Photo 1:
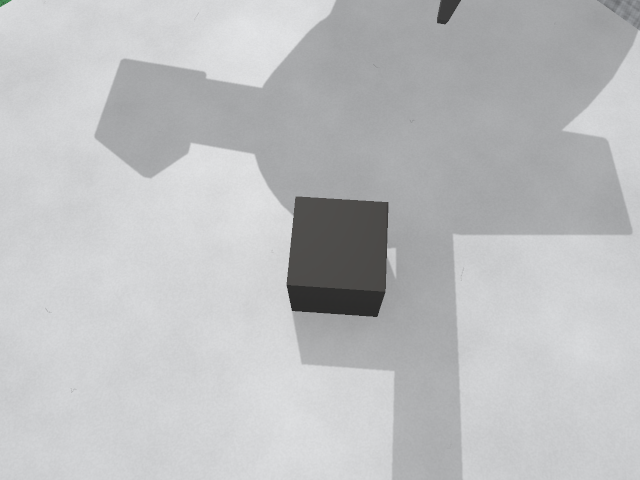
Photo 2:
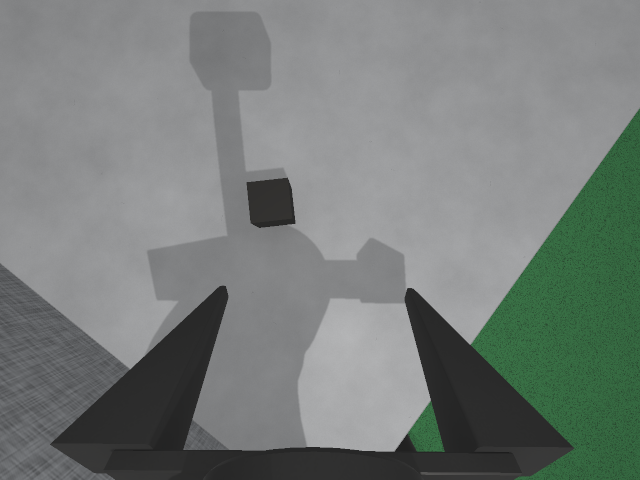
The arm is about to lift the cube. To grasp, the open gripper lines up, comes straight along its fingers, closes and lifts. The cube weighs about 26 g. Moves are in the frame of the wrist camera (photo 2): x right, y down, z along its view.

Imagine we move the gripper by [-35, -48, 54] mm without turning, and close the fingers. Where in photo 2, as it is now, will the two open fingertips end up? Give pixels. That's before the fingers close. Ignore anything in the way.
[205, 217] and [340, 219]

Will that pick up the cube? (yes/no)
yes
